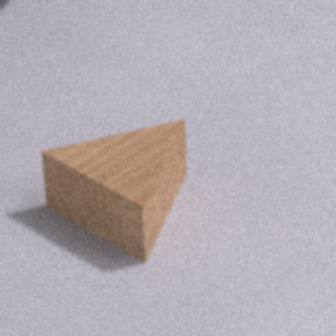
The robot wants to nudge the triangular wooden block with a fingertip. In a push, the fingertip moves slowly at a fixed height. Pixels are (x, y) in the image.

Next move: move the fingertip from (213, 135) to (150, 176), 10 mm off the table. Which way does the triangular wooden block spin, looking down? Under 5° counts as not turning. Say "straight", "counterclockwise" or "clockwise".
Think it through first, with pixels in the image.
In the image, it goes mostly left.
The center of mass is at (124, 185). Projected to the push's height, it's at (125, 192).
The push's line passes through the center of mass.
Pushing left, through the center of mass, slides it with almost no turn.
Answer: straight
